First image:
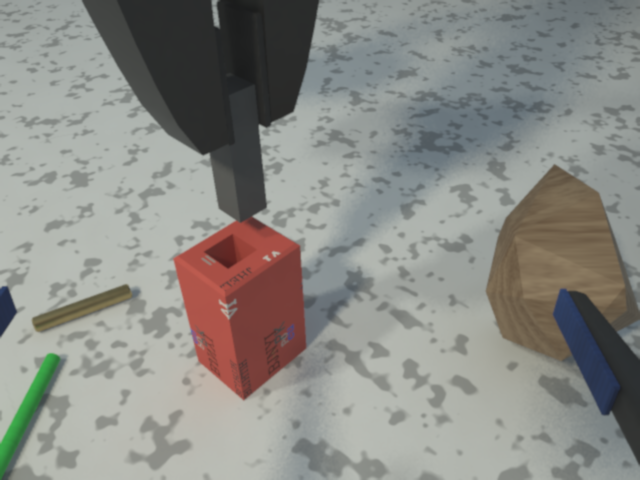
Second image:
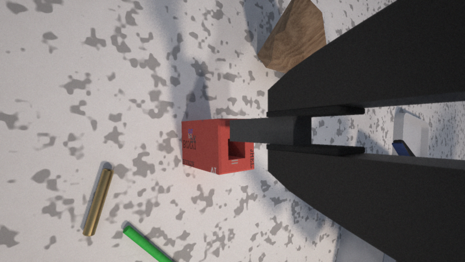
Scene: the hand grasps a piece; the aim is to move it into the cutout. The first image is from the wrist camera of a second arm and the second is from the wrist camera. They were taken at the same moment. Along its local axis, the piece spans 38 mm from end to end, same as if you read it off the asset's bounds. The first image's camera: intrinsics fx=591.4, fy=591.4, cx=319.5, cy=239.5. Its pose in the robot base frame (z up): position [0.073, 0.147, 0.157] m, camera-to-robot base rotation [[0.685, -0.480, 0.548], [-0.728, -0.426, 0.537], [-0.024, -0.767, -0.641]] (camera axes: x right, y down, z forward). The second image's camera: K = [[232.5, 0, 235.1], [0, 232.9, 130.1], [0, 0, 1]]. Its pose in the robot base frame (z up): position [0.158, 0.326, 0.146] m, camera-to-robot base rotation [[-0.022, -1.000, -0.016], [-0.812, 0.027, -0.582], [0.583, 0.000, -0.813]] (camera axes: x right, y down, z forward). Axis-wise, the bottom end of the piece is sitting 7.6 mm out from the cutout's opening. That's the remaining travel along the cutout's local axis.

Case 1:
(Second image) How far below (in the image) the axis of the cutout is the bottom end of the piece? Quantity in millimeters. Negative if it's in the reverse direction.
-9.1
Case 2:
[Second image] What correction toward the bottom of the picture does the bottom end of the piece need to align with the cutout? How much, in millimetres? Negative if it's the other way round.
9.1
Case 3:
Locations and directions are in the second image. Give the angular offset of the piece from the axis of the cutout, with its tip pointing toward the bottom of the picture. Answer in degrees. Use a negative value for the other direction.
0
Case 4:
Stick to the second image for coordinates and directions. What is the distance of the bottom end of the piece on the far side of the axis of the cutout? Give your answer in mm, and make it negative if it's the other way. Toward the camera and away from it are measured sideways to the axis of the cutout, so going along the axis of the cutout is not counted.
-5.2
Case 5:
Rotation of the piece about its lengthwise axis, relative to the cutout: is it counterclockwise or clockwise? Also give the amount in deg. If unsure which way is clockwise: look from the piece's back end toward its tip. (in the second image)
2° clockwise
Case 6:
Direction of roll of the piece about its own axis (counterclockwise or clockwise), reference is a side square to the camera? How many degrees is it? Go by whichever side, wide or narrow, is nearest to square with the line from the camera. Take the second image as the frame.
0°
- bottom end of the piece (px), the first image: (242, 208)
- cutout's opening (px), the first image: (230, 250)
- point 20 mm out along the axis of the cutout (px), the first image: (221, 193)
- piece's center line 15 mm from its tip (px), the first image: (236, 164)
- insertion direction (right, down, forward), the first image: [0.02, 0.77, 0.64]
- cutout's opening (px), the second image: (236, 148)
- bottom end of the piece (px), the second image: (238, 130)
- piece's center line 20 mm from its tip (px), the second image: (266, 130)
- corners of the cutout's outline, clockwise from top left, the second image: (227, 138), (244, 137), (245, 158), (228, 160)
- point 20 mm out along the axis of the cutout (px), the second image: (262, 151)
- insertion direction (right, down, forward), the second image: [-0.58, 0.00, 0.81]
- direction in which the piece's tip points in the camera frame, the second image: [-0.58, 0.00, 0.81]
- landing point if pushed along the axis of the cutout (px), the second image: (229, 130)
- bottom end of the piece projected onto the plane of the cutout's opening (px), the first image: (245, 228)
